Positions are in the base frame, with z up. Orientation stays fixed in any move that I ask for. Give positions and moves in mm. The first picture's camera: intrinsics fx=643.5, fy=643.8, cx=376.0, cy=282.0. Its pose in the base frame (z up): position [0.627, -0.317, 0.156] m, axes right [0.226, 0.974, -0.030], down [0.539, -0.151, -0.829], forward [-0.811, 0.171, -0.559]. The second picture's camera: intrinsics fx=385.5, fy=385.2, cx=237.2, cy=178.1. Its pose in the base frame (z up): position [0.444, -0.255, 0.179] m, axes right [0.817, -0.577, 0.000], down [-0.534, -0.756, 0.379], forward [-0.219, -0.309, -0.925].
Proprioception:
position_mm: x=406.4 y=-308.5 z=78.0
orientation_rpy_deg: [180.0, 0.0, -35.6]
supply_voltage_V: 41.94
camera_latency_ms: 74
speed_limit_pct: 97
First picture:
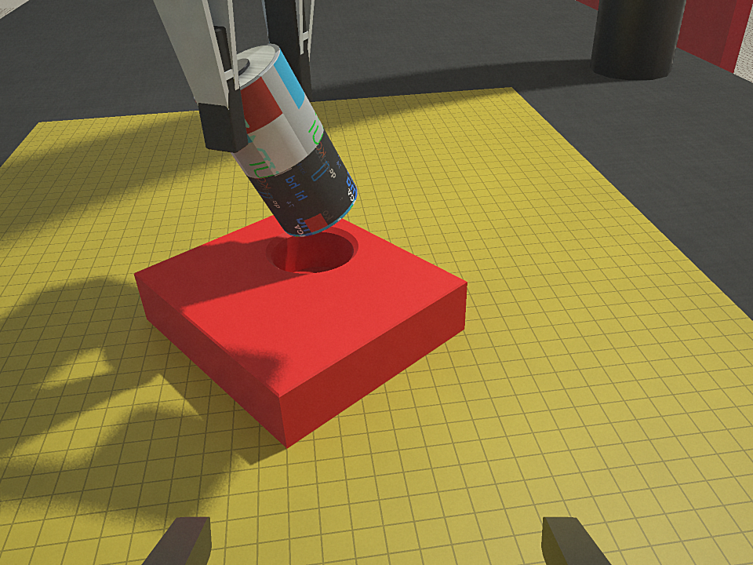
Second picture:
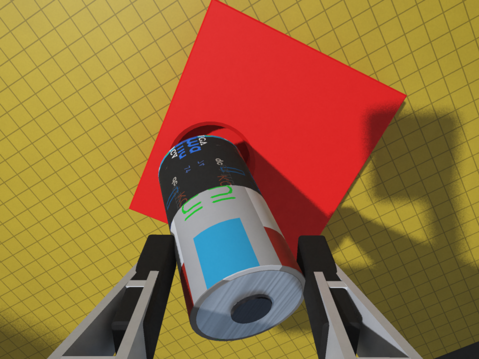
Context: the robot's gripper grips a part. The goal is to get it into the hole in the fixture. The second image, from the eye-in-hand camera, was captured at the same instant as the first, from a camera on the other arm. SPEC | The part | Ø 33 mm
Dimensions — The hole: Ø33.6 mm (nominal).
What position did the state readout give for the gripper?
x=406.4 y=-308.5 z=78.0
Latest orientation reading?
[180.0, 0.0, -35.6]
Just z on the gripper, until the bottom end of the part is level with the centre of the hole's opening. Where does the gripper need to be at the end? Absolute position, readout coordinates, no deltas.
x=406.4 y=-308.5 z=60.3
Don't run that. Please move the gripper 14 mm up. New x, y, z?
x=406.4 y=-308.5 z=92.0
